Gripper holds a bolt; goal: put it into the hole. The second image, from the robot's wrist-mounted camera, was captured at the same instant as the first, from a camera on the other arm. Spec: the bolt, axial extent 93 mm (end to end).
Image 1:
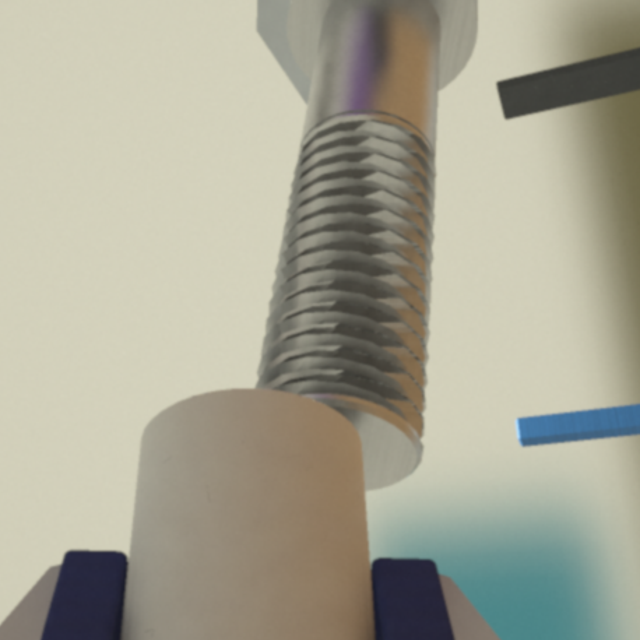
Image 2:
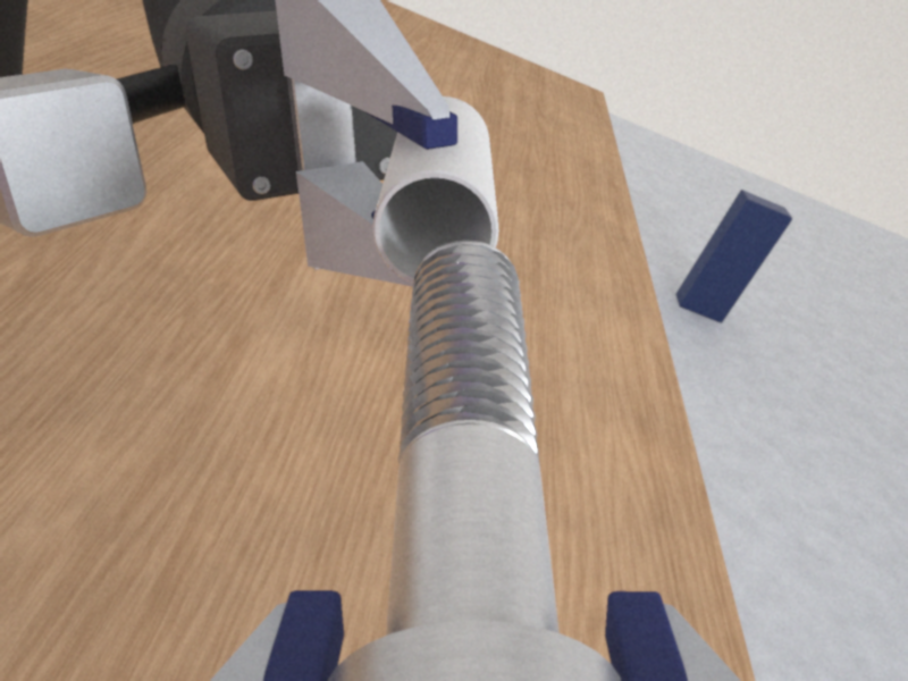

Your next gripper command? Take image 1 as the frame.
Tilt the bolt's back end 8° left, pivoting on its tip. Shift the bolt 8.8 mm left and 5.8 mm to the near side. Then guide it straight in.
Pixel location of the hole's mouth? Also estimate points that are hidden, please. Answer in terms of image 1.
[250, 446]
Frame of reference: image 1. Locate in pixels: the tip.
[333, 451]
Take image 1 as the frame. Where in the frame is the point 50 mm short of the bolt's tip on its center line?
[367, 149]
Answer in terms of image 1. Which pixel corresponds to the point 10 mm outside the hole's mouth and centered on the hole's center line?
[252, 367]
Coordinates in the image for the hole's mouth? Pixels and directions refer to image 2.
[435, 232]
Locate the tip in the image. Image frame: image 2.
[465, 283]
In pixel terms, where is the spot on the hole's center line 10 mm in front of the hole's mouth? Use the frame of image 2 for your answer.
[433, 254]
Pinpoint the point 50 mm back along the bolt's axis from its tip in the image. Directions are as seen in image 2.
[469, 491]
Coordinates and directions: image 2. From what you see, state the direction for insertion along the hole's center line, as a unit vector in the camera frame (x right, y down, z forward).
[0.01, -0.50, 0.87]
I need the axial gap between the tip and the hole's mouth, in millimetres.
2.7 mm
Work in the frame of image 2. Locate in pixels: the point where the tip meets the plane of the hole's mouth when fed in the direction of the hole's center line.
[465, 277]
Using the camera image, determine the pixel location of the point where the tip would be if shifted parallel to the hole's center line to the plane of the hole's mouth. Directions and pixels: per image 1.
[334, 473]
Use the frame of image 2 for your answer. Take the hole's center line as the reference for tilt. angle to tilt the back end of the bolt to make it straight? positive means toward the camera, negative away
+8°
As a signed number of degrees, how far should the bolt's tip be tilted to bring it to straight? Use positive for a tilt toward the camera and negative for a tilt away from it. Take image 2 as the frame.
-8°
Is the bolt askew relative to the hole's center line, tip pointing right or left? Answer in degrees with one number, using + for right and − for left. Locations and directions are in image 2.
-1
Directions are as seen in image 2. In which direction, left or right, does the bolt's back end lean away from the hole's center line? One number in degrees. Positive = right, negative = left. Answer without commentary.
1
